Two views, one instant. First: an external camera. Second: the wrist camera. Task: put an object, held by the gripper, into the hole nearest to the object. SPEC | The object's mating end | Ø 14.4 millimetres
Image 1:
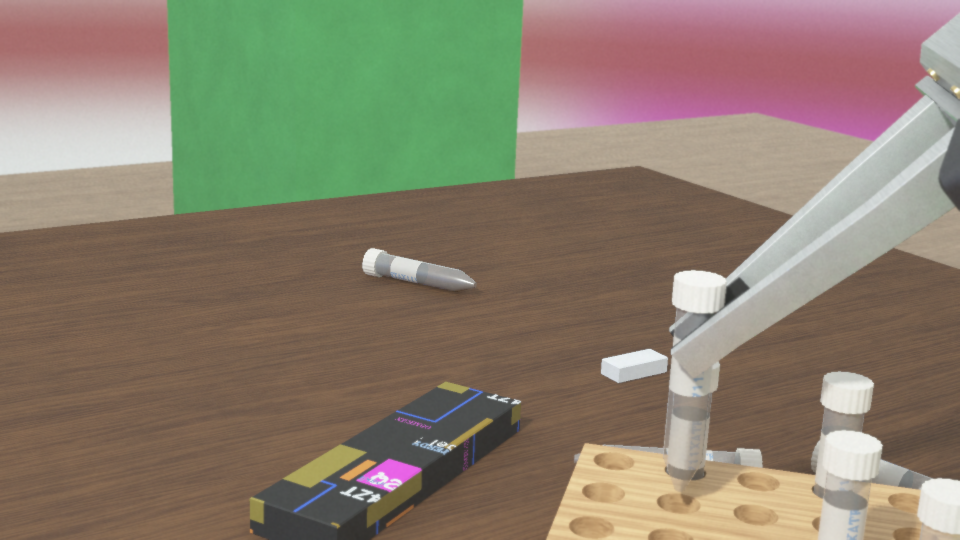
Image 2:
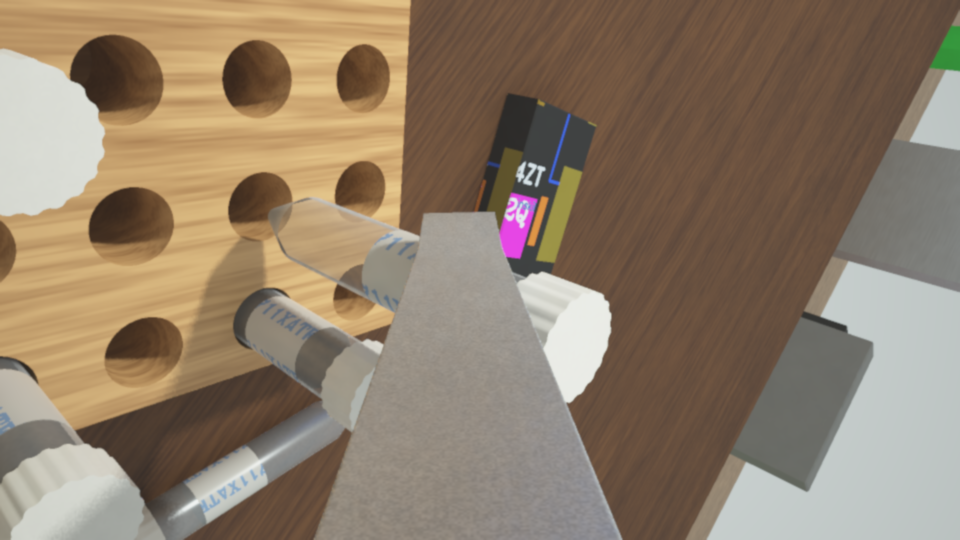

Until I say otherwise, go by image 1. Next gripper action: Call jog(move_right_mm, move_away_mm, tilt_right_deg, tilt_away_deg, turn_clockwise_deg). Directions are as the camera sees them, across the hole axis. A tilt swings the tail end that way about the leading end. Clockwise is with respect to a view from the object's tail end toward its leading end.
jog(0.2, -0.6, 0, 1, 0)
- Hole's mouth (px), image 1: [678, 503]
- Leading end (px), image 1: [679, 489]
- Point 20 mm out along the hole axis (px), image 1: [683, 453]
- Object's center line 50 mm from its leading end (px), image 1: [691, 363]
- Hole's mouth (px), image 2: [261, 207]
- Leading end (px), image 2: [275, 215]
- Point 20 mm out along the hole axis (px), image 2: [312, 231]
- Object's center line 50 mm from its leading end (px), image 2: [428, 283]
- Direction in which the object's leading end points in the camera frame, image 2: [-0.73, -0.29, 0.62]
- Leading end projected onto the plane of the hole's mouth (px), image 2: [262, 209]
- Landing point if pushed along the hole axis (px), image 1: [678, 502]
